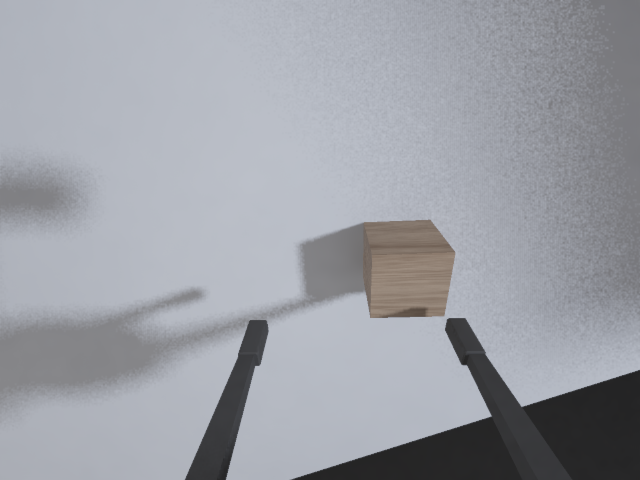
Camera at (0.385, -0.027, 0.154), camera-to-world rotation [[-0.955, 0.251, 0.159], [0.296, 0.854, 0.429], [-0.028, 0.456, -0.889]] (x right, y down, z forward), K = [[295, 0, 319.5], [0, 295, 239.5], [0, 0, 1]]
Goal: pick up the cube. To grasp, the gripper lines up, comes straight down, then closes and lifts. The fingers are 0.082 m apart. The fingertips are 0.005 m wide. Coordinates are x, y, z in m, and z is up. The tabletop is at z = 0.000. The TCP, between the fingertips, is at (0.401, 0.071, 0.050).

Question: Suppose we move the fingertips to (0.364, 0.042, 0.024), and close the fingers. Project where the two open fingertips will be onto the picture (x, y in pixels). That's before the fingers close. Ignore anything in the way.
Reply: (325, 228) and (498, 224)

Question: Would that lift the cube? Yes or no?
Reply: No

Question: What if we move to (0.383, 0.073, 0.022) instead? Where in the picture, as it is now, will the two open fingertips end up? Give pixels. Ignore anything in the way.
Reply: (309, 286) and (461, 284)

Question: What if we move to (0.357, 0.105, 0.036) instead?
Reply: (372, 338) and (530, 337)
